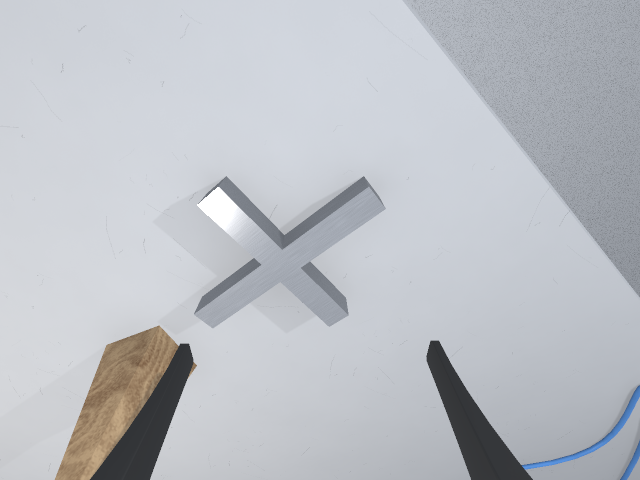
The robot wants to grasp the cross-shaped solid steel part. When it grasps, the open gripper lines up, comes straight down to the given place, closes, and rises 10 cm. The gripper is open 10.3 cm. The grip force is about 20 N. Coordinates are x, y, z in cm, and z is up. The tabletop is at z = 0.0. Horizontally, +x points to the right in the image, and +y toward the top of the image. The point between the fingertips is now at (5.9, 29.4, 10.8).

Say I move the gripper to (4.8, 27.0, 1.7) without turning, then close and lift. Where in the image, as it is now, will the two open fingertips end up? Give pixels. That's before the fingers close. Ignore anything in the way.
(223, 273) and (365, 273)

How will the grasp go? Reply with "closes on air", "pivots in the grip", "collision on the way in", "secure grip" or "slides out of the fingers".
secure grip

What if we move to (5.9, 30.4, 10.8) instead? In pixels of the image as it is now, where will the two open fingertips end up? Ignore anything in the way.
(186, 336) and (432, 333)

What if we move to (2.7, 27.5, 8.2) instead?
(152, 337) and (345, 335)

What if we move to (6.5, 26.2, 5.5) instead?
(238, 318) and (400, 317)

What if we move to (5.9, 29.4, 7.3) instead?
(212, 298) and (404, 296)
